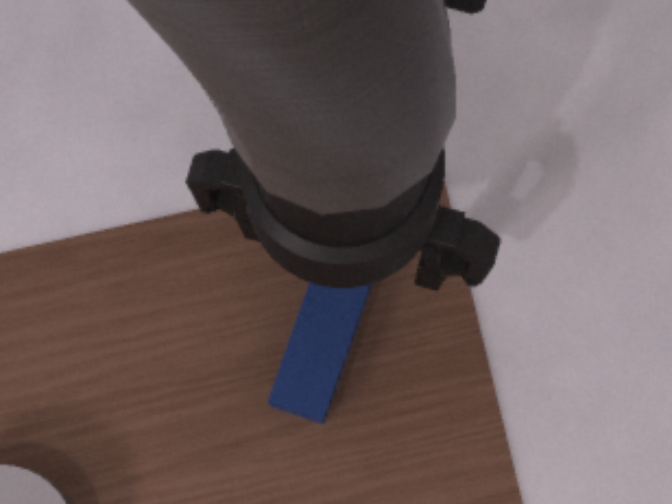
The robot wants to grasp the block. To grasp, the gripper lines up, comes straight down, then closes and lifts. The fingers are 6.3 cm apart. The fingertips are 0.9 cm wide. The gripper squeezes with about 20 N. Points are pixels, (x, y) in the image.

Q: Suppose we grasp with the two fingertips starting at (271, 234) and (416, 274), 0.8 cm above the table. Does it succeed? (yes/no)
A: yes
